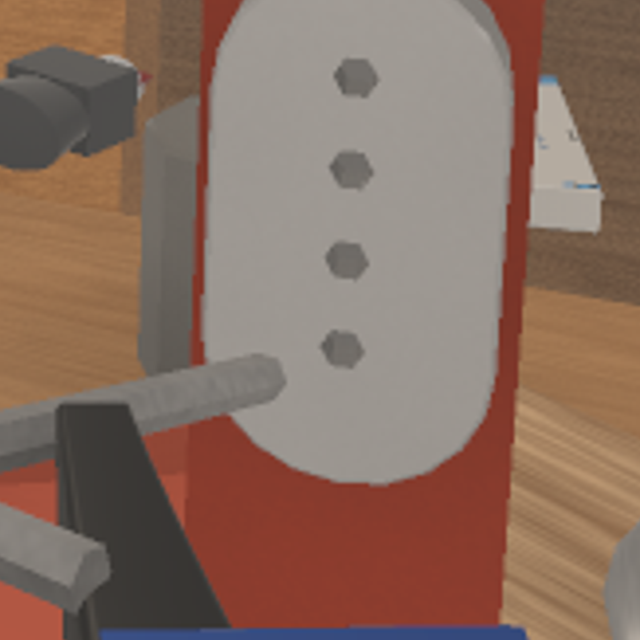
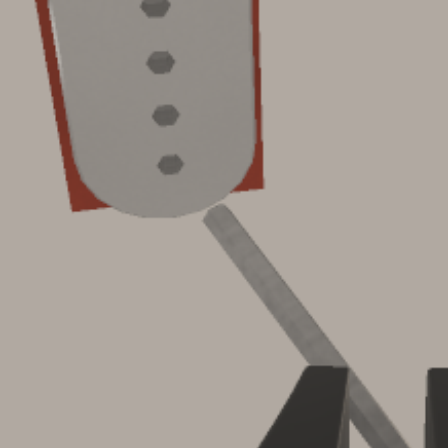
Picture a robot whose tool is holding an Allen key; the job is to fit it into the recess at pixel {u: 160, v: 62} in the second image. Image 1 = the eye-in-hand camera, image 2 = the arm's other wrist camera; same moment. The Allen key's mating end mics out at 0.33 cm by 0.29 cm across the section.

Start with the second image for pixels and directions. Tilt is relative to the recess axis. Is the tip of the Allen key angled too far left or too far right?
Too far left
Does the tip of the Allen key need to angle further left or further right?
Further right
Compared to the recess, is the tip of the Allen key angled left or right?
Left.
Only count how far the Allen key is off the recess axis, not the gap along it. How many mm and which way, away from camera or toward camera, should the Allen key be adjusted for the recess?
3.9 mm toward the camera.
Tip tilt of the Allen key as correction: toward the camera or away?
As correction, the tip should be tilted 19° away from the camera.
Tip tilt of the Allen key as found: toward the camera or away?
As found, the tip is tilted 19° toward the camera.
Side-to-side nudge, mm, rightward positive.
-2.8 mm
